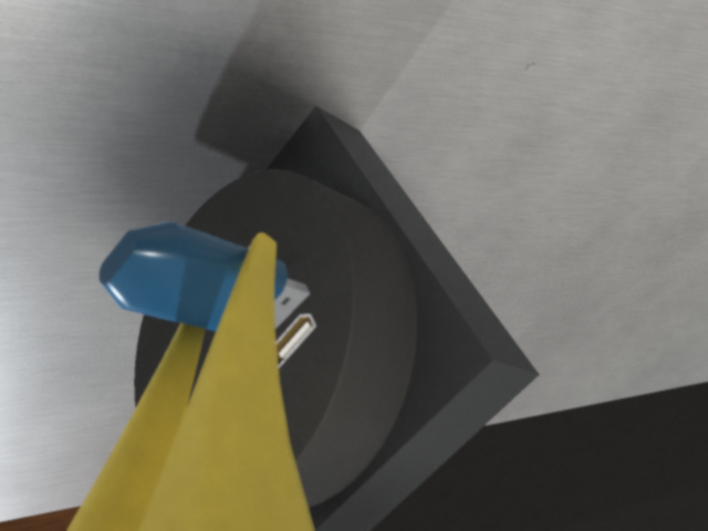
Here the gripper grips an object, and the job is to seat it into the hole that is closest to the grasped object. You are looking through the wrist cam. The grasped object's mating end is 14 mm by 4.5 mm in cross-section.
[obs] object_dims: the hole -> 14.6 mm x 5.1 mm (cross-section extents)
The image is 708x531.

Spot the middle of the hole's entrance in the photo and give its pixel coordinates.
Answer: x=291, y=339
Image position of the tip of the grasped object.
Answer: x=287, y=306
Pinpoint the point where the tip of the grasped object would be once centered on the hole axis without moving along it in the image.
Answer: x=264, y=332
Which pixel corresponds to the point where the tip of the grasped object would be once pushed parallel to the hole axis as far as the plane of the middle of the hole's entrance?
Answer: x=313, y=314
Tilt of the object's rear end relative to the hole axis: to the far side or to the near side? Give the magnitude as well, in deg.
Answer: Near side, 3 degrees
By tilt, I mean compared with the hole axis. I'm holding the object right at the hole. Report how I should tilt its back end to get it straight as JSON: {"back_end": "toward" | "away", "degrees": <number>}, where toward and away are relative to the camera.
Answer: {"back_end": "away", "degrees": 3}
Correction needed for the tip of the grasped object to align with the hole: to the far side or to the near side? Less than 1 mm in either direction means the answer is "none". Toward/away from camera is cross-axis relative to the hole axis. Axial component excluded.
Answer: Far side
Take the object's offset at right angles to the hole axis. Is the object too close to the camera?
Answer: Yes.
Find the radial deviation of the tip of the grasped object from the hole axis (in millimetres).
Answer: 8.6 mm
